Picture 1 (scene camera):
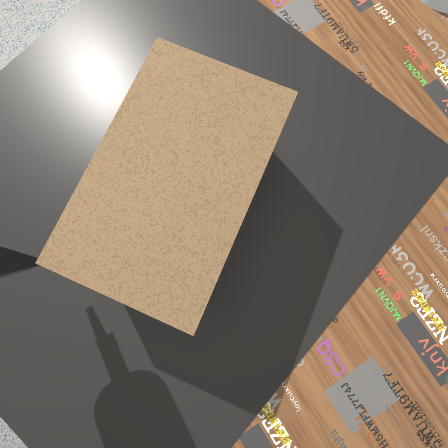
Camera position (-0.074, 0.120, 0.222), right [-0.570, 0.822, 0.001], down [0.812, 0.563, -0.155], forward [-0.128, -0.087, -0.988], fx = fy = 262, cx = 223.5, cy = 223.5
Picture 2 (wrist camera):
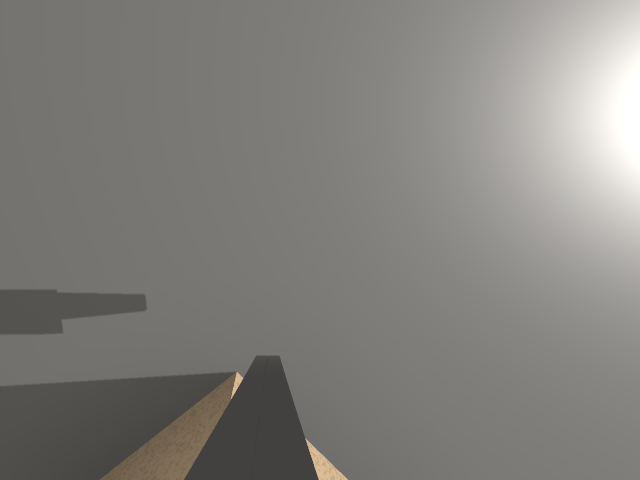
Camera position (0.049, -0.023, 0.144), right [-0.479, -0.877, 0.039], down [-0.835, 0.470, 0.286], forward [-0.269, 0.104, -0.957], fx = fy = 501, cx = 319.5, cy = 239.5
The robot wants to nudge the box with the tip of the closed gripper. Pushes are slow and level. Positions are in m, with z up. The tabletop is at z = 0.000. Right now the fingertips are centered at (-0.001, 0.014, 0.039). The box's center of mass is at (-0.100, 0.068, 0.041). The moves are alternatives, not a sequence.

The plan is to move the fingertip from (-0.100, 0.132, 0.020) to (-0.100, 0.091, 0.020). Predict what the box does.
It slides along with almost no turn.

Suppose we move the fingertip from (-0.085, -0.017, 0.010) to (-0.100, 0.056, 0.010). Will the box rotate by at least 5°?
No

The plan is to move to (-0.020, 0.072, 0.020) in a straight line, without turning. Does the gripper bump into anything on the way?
Yes.
